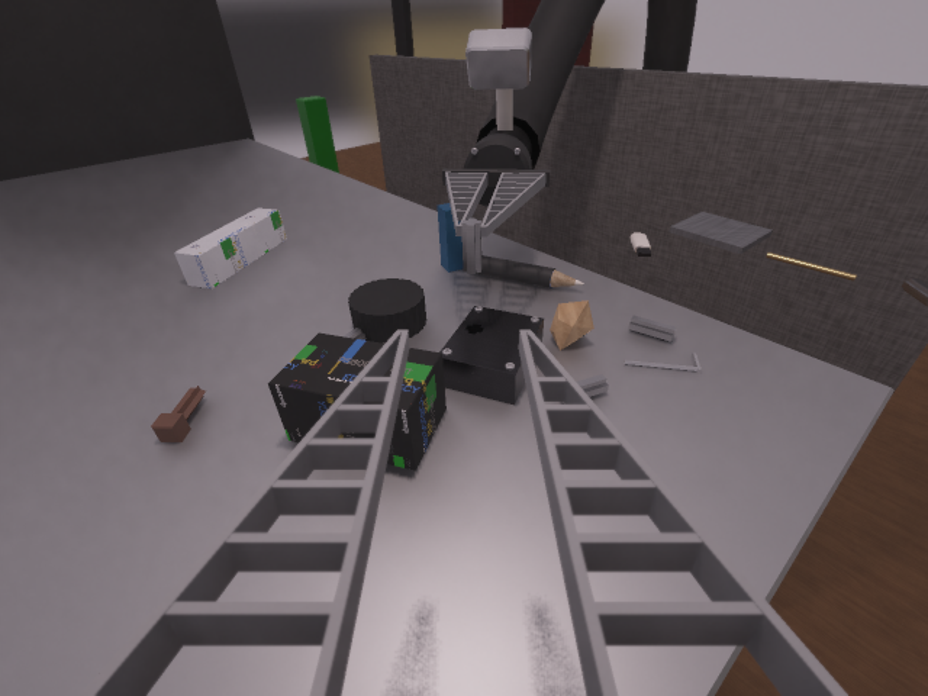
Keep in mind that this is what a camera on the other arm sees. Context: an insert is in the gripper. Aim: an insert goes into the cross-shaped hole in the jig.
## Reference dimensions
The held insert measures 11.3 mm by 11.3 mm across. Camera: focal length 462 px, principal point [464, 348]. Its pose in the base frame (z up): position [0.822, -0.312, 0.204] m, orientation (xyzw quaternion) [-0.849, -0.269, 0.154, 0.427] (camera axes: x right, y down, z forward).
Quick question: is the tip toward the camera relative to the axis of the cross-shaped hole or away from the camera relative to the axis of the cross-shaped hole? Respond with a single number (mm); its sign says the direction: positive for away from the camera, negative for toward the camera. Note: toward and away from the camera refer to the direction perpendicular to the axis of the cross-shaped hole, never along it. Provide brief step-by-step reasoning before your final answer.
Tip at [472, 270], cross-shaped hole at [474, 329]
Gap along the axis ≈ 44.7 mm
Pushed straight in, it lands at [474, 328]
Its miss has a component of 0.8 px away from the camera
Scale that way ≈ 0.79 px/mm
Offset = 0.8 / 0.79 = 1.0 mm
Final answer: 1.0
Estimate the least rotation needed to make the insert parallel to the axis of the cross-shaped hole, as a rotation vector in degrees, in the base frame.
[0, 1, 0]
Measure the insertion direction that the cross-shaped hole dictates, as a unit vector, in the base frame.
[0.00, 0.00, -1.00]
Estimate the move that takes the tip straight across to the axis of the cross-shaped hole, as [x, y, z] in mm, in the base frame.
[0.9, -0.6, 0.0]
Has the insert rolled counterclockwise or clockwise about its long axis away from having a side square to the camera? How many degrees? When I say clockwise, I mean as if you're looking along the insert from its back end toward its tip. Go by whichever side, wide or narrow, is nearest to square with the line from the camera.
Can't tell exactly from this view: somewhere between 29° clockwise and 9° counterclockwise. A closer look or another angle would help.
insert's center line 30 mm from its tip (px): [471, 225]
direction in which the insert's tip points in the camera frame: [0.04, 0.82, 0.58]
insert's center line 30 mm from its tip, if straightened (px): [471, 225]
